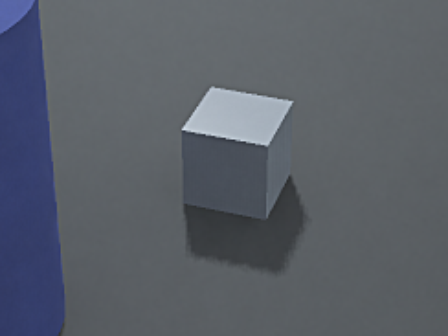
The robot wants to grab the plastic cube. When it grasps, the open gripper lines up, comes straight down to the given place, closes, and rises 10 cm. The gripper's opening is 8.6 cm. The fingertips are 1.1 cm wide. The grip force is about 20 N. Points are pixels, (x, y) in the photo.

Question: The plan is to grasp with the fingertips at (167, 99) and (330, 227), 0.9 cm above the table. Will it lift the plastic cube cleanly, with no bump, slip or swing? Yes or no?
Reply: Yes
